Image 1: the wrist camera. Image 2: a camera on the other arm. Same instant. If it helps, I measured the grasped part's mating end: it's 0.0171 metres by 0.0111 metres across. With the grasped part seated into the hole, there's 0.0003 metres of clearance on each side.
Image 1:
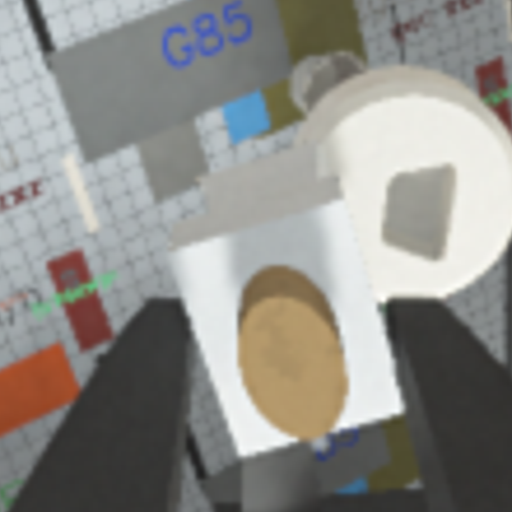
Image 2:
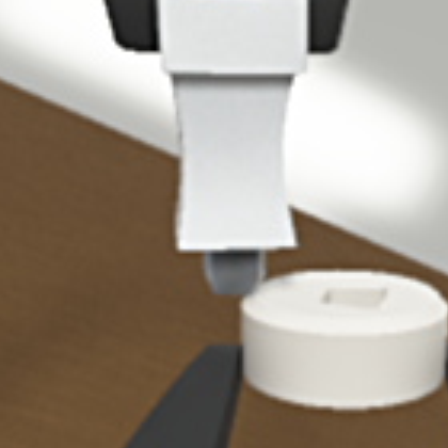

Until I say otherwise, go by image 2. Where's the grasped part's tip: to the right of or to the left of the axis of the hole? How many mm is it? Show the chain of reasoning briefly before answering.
Leading end at (232, 288), hole at (354, 295)
Gap along the axis ≈ 0.4 mm
Pushed straight in, it lands at (232, 290)
Its miss has a component of 121.3 px left
Scale that way ≈ 5.07 px/mm
Offset = 121.3 / 5.07 = 23.9 mm
Answer: left, 23.9 mm
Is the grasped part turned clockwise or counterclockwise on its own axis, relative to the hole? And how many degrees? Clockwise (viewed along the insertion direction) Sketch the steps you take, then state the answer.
Across its leading end, its midline runs from (212, 289) to (252, 287)
Matched to the hole, that would run from (213, 287) to (251, 289)
So it's rolled about 23° counterclockwise
Answer: counterclockwise, 23°
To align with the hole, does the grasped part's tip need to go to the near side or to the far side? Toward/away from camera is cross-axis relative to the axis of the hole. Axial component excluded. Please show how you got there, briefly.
Image 2: leading end at (232, 288), hole at (354, 295)
Image 1: leading end at (280, 211), hole at (418, 211)
Let g be the gap along the axis, d the offset away from image 2's camera, and s the offset to the right in image 2
s ≈ -23.9 mm
In image 2 it looks 0.8 mm out along the axis: 0.97 g + 0.26 d + 0.02 s = 0.8
In image 1 it looks -10.2 mm out along the axis: 0.33 g - 0.89 d + 0.31 s = -10.2
Solving: g = 0.4 mm, d = 3.3 mm
Answer: near side
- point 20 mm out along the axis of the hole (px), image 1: (436, 249)
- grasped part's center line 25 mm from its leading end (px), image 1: (284, 261)
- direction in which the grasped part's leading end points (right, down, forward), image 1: [0.02, -0.36, 0.93]
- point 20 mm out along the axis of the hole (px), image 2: (356, 192)
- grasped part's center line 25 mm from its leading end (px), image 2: (229, 160)
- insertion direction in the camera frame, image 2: [-0.01, 0.96, 0.29]
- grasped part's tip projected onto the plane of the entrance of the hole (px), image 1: (280, 211)
